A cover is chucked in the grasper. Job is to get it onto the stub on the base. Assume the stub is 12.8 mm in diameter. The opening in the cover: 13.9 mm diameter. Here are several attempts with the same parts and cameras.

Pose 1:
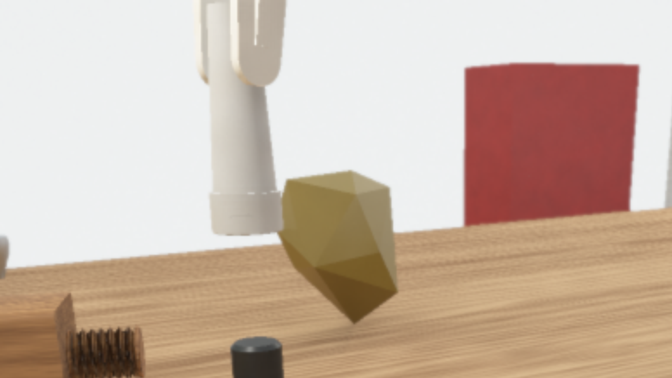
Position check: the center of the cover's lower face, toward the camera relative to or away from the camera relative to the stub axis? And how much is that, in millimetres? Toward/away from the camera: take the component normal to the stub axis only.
0.0 mm
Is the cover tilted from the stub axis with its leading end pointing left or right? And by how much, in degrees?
0.0°

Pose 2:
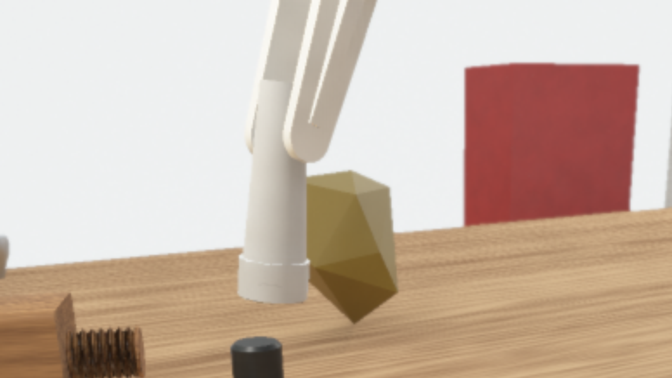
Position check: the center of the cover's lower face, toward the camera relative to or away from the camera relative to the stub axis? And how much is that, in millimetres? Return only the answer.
toward, 1.6 mm
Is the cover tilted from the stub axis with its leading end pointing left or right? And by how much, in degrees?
left, 6.6°

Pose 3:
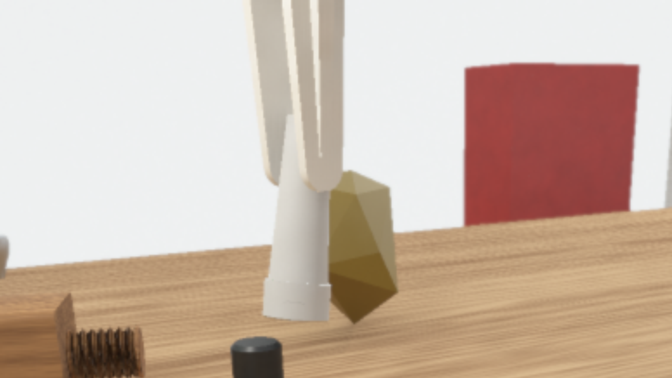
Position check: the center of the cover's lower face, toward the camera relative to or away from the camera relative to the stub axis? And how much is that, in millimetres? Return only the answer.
away, 6.6 mm
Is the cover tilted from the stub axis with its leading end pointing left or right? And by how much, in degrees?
left, 7.2°

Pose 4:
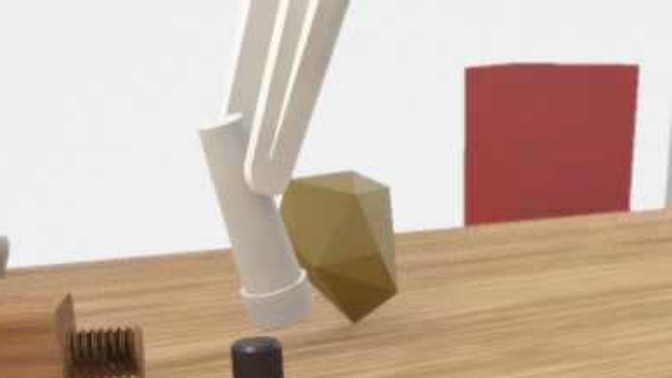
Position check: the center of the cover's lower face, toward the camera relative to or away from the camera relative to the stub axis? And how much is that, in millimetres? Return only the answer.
away, 5.8 mm
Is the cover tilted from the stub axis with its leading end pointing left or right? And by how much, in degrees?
right, 14.2°

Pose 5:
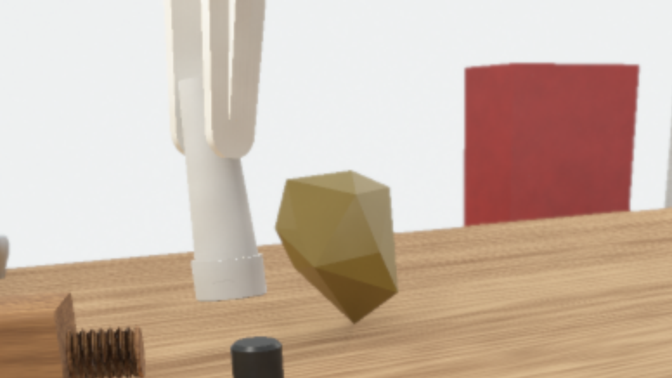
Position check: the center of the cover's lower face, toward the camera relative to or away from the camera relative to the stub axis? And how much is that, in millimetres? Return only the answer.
toward, 2.9 mm
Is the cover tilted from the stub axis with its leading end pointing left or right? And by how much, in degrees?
right, 3.3°

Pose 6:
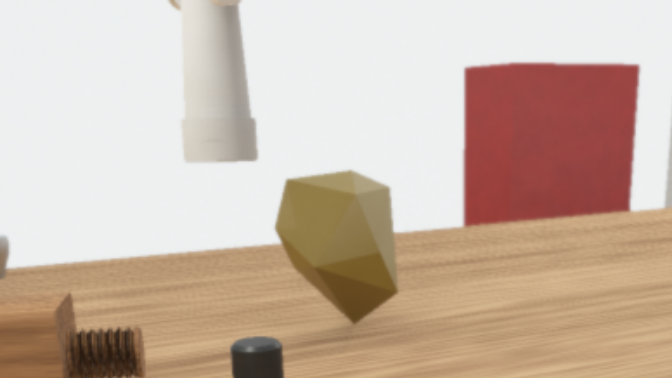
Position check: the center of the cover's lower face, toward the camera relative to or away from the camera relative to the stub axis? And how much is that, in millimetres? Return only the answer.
toward, 0.4 mm
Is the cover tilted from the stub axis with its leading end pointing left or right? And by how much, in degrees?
left, 0.3°

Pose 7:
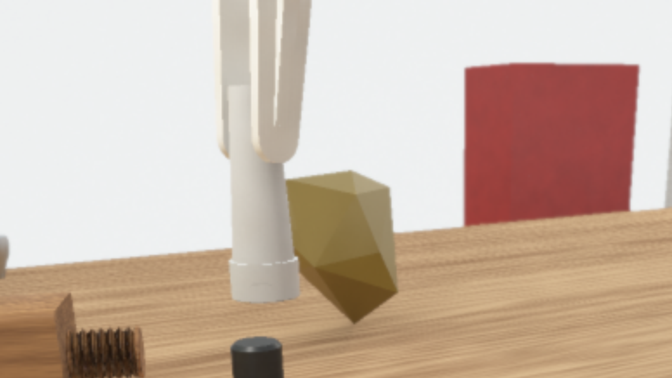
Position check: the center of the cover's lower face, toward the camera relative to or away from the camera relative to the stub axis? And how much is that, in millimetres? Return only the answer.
away, 3.1 mm
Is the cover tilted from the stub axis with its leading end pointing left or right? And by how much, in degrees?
right, 0.2°

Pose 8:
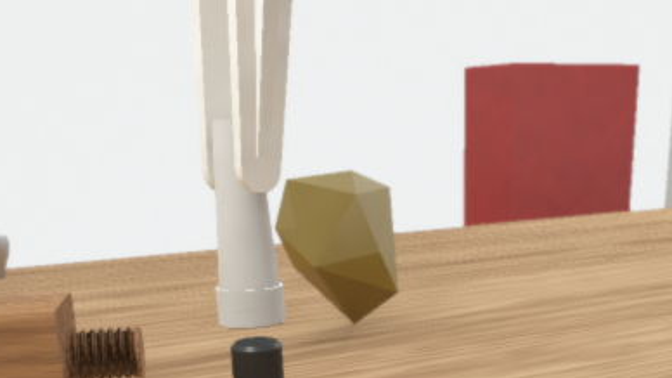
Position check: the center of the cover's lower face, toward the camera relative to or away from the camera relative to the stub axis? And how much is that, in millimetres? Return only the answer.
away, 7.4 mm
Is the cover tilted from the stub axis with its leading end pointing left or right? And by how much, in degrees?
right, 0.9°
